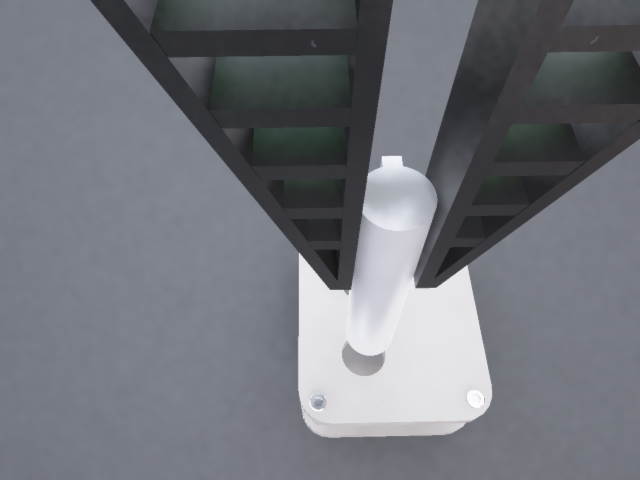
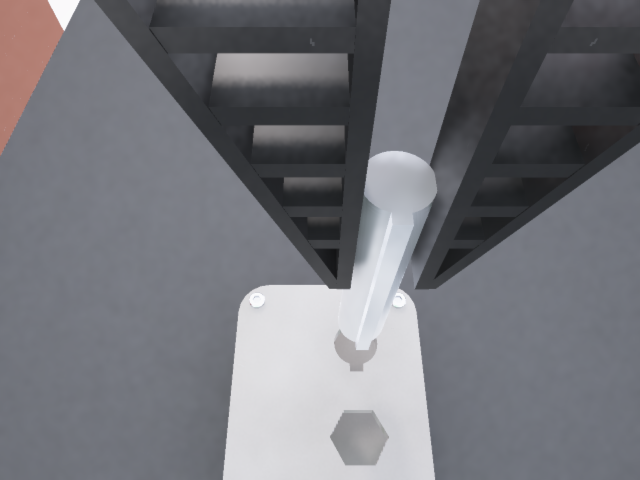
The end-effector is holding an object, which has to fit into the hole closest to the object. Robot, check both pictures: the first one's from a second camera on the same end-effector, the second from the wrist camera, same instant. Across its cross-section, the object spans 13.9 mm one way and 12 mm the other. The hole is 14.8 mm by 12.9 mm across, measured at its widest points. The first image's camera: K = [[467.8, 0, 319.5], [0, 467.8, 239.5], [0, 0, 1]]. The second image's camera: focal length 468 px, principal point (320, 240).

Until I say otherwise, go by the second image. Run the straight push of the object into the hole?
Yes. It's lined up and straight, so guide it straight in.
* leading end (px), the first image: (369, 332)
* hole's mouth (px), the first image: (363, 354)
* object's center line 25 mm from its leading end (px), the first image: (377, 293)
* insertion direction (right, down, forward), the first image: [0.00, 0.51, 0.86]
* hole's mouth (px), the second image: (355, 343)
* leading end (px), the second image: (360, 320)
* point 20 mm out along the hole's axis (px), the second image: (360, 319)
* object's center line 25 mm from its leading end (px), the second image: (371, 279)
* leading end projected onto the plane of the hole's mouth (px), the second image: (355, 343)
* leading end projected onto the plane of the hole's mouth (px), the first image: (363, 354)
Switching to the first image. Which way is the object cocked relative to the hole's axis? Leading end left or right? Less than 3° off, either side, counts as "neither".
neither
